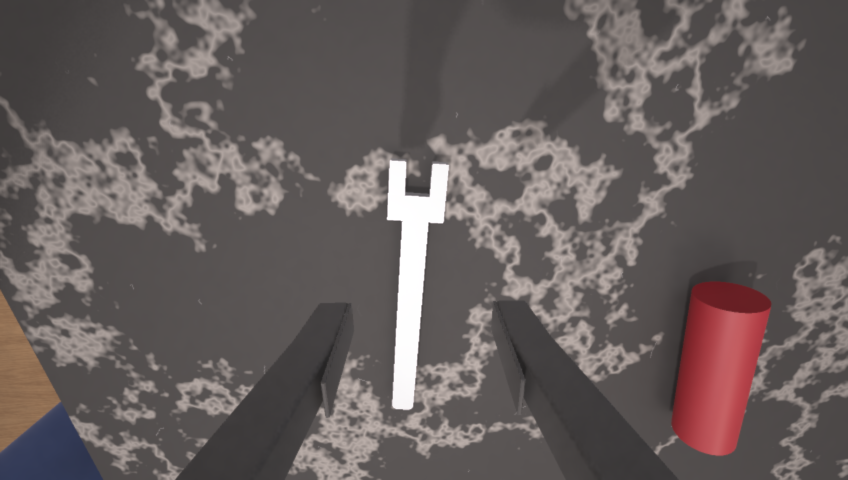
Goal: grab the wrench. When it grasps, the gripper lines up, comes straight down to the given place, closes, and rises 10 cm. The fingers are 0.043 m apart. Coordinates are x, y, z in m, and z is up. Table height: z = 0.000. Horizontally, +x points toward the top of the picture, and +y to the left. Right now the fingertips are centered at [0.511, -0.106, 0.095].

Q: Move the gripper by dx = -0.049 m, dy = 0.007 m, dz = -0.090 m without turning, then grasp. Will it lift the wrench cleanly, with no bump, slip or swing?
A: Yes.

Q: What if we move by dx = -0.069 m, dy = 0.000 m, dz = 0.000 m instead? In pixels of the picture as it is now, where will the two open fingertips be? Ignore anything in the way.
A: [365, 474] and [479, 473]

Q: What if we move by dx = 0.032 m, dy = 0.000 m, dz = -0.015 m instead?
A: [354, 205] and [490, 204]

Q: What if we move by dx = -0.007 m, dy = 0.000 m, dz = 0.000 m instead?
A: [354, 337] and [490, 335]
